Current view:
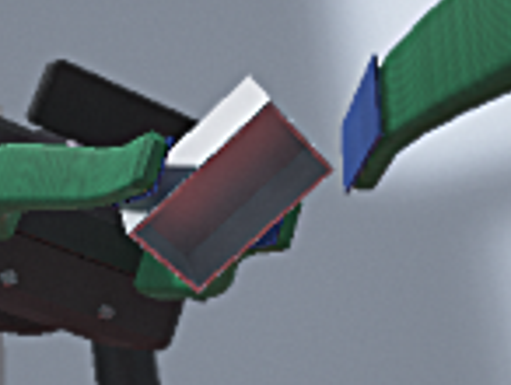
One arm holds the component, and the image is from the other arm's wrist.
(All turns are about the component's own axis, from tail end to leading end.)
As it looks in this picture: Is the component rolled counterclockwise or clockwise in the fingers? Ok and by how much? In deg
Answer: Clockwise, 19 deg
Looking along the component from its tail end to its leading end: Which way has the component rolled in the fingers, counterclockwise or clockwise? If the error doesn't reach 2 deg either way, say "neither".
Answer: Counterclockwise
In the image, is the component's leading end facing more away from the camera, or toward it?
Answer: Toward
